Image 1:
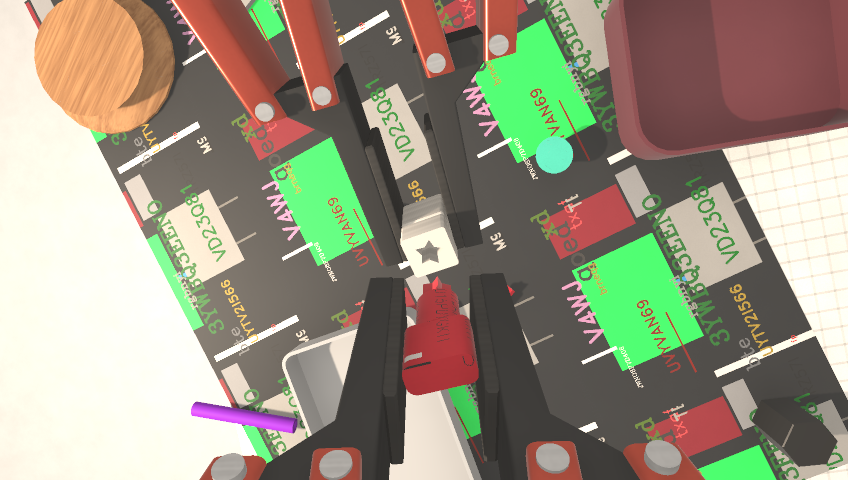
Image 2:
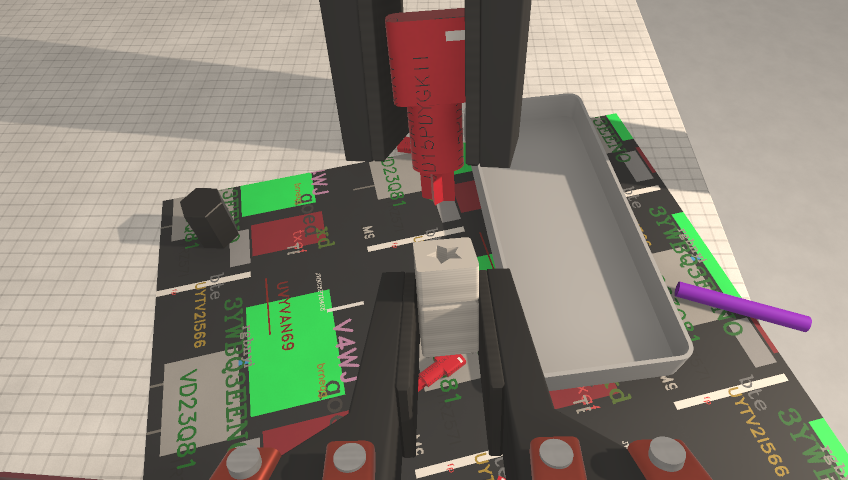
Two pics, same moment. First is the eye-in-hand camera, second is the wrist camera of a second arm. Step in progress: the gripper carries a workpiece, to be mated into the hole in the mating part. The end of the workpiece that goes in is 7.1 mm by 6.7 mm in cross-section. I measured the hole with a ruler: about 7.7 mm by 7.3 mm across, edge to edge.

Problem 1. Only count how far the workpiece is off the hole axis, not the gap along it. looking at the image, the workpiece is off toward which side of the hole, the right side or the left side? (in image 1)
the right side
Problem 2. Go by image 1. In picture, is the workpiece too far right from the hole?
Yes
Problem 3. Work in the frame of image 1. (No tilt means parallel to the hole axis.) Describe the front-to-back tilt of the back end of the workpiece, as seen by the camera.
Leaning toward the camera
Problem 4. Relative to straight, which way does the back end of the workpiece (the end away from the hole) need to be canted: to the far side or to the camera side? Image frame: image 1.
Far side
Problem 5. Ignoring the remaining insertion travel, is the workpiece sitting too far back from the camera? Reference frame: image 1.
Yes.
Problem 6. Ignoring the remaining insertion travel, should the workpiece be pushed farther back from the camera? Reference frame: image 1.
No.
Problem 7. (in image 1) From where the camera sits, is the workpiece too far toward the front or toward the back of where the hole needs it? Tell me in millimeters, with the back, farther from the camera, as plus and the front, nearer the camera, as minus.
+4.2 mm
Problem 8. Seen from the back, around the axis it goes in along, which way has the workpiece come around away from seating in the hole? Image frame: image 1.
Clockwise
